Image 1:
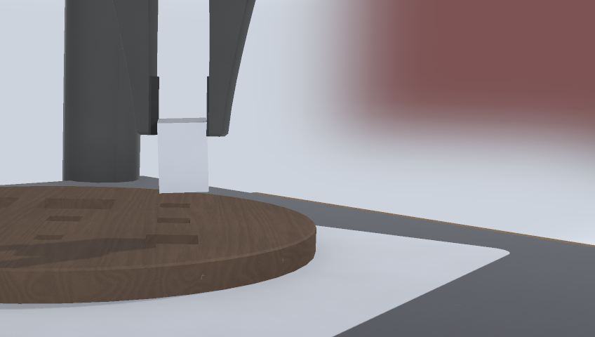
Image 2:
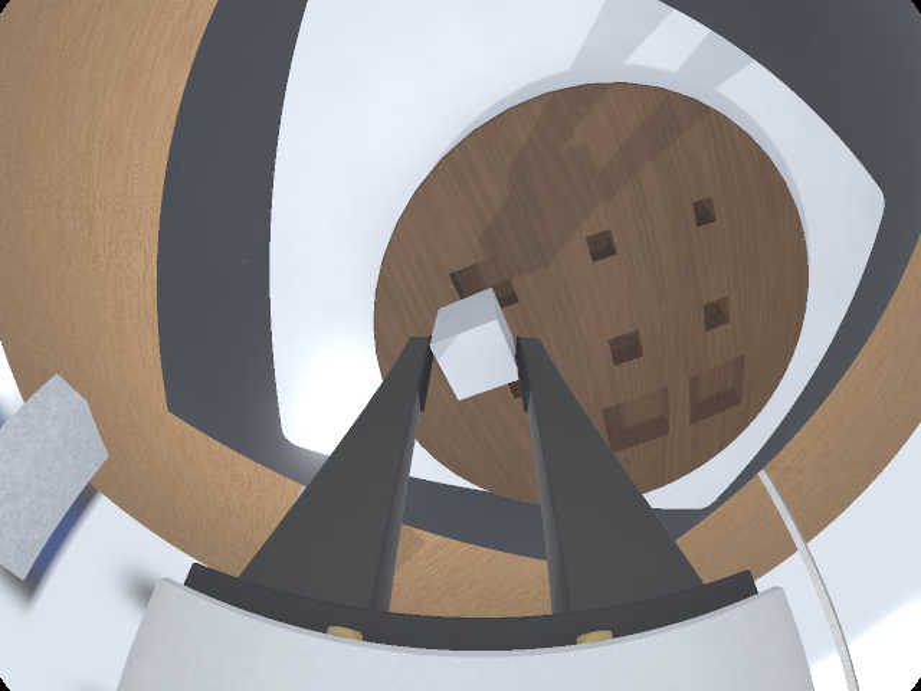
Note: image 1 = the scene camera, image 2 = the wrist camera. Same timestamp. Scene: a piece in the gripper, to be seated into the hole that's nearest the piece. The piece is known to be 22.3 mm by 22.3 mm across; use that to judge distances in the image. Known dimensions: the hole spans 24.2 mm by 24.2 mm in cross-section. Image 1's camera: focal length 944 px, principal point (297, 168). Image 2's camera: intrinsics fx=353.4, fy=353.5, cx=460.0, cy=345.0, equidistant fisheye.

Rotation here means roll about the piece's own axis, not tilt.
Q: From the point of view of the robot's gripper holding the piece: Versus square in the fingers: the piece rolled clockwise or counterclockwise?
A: Counterclockwise
